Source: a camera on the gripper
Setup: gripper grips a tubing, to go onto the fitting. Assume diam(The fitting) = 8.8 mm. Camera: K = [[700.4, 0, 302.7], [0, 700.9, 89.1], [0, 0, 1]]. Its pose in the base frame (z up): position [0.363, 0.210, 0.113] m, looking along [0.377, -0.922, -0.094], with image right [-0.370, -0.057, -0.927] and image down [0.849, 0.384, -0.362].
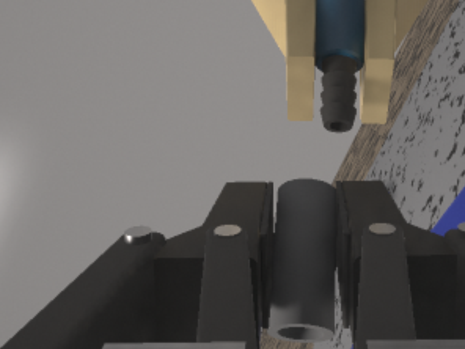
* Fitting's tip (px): (338, 126)
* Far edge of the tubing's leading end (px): (307, 204)
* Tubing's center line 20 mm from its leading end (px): (303, 281)
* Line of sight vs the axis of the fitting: 63 degrees
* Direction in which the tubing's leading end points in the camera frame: [0.05, -0.83, 0.56]
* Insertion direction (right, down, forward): [0.04, -0.87, 0.50]
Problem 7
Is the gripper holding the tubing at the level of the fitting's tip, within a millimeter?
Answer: No
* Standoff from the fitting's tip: 17 mm
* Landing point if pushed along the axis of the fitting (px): (310, 120)
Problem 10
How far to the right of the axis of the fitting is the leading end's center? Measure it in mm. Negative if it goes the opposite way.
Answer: -6
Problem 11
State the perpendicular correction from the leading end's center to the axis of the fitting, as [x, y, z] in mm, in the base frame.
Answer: [-0.6, -1.5, -6.7]
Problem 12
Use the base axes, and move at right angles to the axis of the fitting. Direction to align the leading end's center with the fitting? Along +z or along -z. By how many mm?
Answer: 7 mm -z
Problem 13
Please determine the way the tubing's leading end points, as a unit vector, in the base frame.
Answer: [-0.51, -0.84, 0.20]
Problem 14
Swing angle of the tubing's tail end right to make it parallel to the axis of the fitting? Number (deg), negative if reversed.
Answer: 0
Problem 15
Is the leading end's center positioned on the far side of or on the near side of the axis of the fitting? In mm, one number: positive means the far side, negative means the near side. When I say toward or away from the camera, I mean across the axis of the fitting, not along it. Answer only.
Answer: -2
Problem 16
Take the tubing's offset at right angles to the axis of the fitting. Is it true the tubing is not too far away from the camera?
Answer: Yes
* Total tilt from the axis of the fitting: 4 degrees
